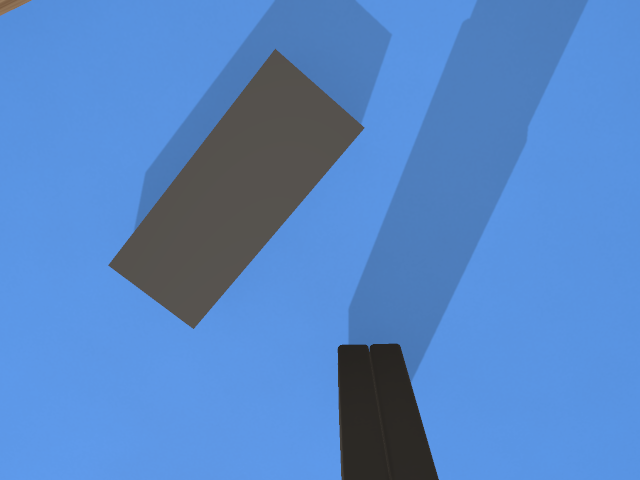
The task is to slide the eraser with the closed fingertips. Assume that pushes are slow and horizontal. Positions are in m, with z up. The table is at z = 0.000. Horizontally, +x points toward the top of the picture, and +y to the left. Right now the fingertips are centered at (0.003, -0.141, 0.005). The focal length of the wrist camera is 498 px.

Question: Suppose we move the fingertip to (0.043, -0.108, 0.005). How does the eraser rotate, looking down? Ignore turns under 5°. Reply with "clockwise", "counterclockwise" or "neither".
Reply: clockwise
